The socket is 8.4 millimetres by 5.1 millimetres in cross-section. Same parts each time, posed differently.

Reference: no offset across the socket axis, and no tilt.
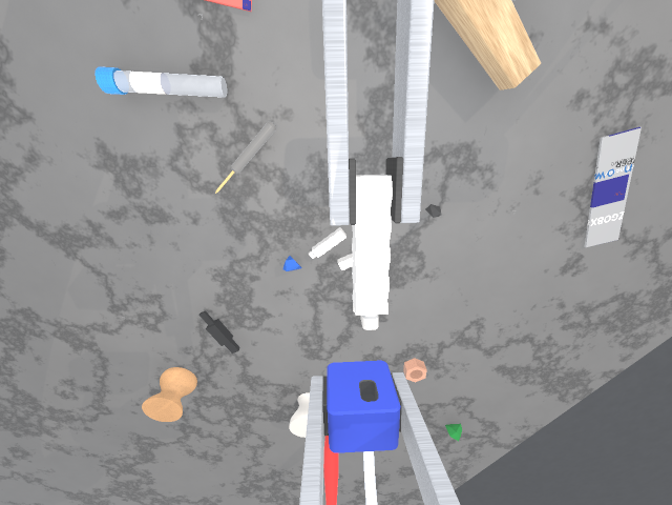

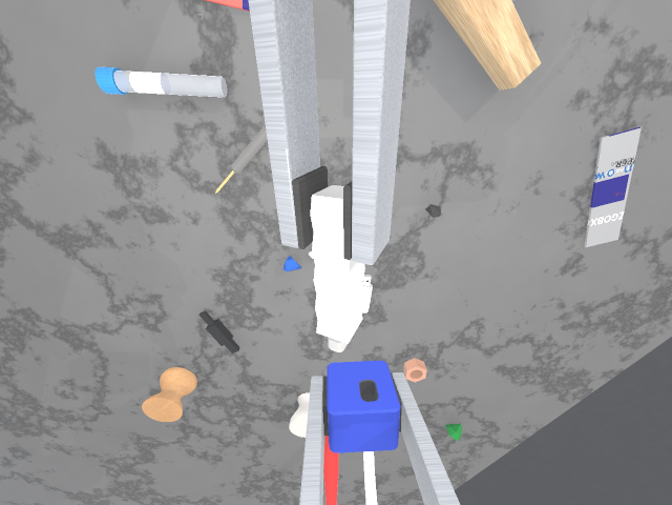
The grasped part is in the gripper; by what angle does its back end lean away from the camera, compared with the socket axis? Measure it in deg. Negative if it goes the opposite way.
-9
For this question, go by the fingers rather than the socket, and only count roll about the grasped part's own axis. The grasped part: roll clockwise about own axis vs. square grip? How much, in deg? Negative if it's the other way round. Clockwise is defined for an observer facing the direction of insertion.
0
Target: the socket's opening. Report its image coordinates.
(368, 390)
